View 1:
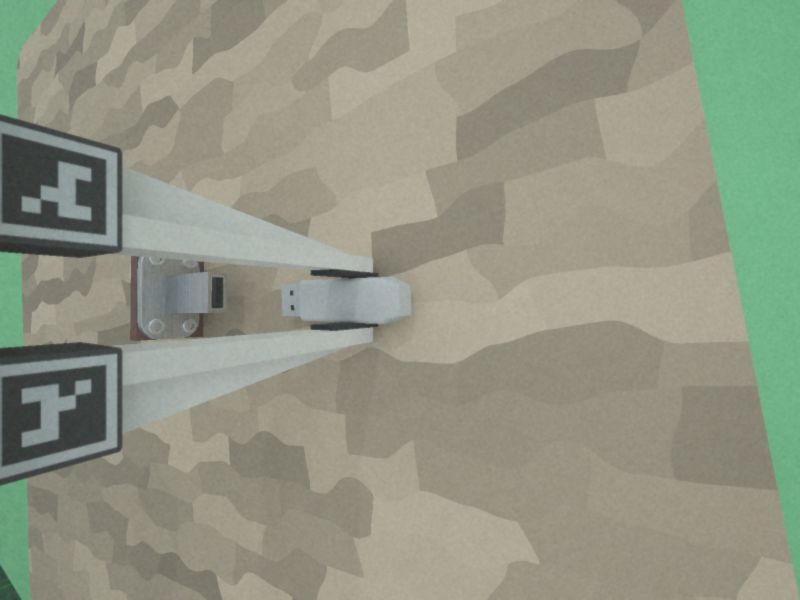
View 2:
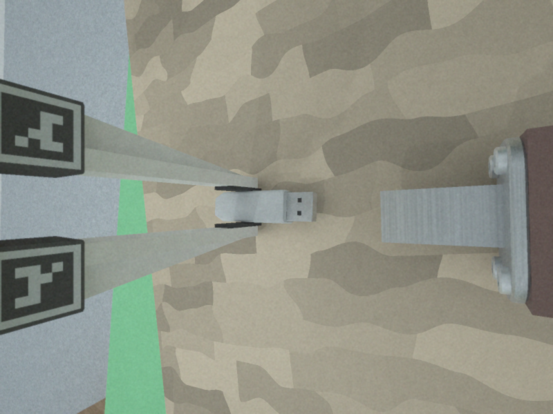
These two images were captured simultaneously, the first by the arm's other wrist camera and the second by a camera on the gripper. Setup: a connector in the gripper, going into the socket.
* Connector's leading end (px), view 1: (286, 300)
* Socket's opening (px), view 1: (217, 292)
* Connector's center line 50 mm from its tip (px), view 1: (398, 300)
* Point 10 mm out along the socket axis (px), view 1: (233, 291)
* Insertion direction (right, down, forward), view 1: [-0.85, 0.02, 0.52]
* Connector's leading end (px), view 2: (314, 206)
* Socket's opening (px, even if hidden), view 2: (384, 216)
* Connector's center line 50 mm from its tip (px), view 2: (223, 206)
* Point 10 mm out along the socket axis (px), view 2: (353, 216)
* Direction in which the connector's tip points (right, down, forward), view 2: [0.84, 0.00, -0.54]
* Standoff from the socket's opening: 28.6 mm
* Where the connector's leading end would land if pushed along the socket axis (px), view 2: (389, 204)
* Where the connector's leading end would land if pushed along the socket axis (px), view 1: (237, 301)

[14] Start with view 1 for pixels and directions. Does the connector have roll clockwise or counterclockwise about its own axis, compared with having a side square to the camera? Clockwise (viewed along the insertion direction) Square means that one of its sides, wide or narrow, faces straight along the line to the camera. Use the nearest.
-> Counterclockwise

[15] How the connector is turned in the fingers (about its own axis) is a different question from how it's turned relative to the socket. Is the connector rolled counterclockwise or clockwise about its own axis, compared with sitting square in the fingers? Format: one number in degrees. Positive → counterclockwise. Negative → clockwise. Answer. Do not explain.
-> 3

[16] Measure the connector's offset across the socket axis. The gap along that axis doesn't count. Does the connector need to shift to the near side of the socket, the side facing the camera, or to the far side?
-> near

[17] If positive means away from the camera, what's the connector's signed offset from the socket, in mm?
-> +8.6 mm

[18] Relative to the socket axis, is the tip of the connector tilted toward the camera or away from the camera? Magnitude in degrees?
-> Away, 1 degree

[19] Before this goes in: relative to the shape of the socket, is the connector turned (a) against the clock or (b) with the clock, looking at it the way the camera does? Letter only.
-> a

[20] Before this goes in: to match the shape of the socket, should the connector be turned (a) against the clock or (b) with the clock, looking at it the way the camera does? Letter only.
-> b

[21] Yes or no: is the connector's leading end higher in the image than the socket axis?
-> No

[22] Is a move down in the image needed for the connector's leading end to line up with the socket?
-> No

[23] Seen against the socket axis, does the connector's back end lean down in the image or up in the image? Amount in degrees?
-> Down, 1 degree

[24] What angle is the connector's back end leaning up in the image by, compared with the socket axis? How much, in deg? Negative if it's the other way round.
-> -1

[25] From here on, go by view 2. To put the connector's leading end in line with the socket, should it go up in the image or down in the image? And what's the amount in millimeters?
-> Down, 3.7 mm

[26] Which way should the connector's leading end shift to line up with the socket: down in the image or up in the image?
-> Down
